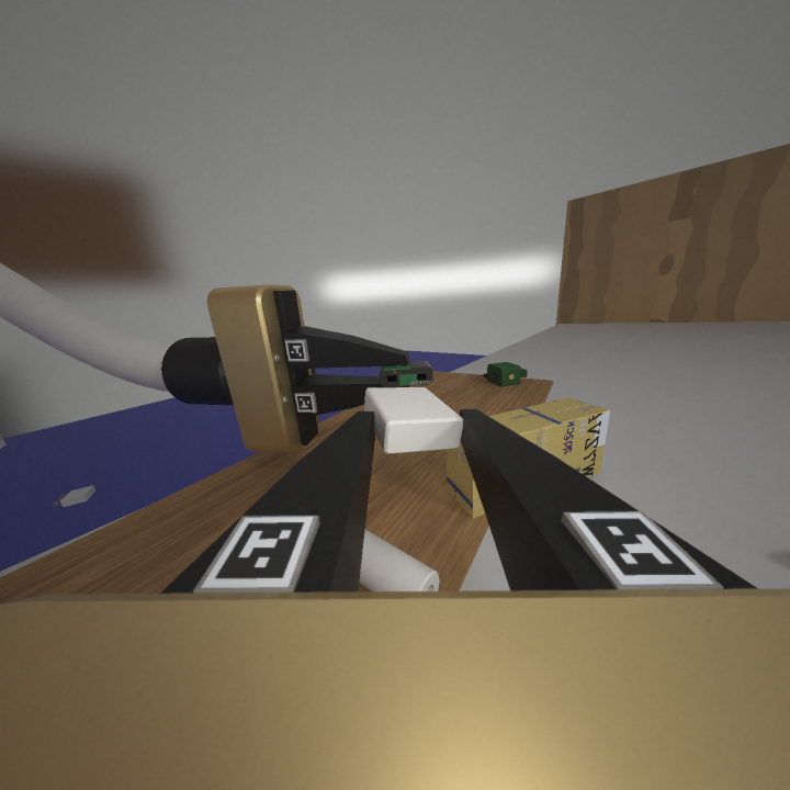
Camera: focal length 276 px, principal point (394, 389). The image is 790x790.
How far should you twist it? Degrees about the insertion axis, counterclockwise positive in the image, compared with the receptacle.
+9
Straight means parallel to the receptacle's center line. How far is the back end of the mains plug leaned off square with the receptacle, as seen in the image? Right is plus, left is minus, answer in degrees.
14°
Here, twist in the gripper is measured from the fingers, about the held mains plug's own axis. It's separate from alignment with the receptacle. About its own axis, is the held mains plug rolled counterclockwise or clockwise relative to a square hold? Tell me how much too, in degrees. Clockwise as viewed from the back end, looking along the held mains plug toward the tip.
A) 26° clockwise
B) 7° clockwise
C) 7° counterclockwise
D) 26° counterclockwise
B
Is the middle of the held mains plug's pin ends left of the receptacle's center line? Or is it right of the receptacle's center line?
left
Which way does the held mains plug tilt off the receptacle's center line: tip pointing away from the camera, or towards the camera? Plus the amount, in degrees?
towards, 4°
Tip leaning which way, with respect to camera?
Toward the camera.
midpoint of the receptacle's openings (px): (406, 377)
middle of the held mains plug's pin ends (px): (387, 390)
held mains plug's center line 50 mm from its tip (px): (415, 423)
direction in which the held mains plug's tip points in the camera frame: [-0.30, -0.33, 0.90]
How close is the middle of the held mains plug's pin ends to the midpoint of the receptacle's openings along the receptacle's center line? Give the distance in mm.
Unclear at this size: probably 5 to 27 mm. A closer look would settle it.
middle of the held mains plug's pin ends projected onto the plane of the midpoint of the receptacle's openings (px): (387, 379)
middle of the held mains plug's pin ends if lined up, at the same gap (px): (409, 388)
